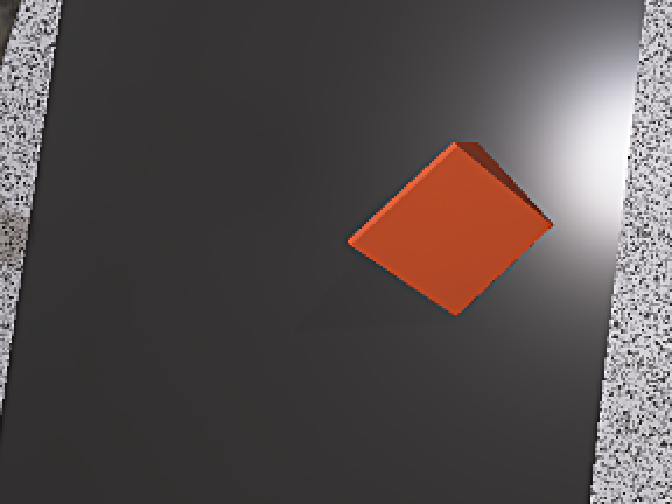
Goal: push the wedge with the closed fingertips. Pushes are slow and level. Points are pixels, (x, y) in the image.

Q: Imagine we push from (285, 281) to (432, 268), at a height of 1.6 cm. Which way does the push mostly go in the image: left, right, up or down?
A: right

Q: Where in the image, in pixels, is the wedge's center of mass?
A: (448, 218)

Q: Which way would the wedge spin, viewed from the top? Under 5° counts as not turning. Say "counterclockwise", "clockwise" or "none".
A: counterclockwise
